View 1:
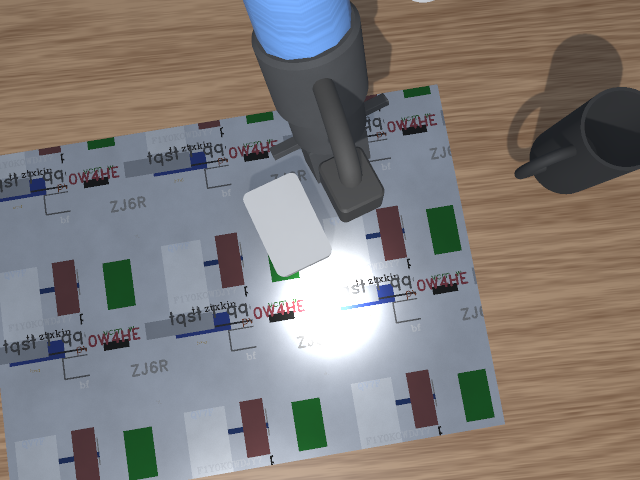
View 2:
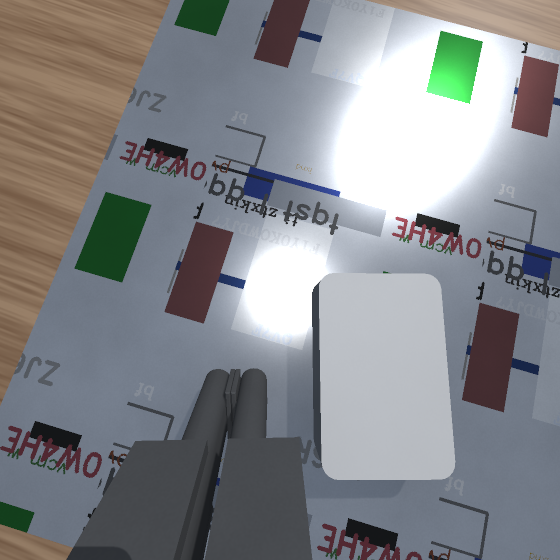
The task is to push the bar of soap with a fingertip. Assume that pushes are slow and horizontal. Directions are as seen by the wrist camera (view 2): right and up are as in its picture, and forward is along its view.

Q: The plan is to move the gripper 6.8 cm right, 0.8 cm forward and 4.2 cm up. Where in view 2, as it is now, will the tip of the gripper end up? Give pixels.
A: (378, 297)

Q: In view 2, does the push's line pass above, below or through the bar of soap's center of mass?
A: Above it

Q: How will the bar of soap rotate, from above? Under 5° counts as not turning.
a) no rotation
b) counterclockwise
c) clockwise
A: c

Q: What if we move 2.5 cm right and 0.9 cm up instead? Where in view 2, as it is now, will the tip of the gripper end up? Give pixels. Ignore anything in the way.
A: (291, 371)

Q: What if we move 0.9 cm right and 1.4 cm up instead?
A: (256, 360)
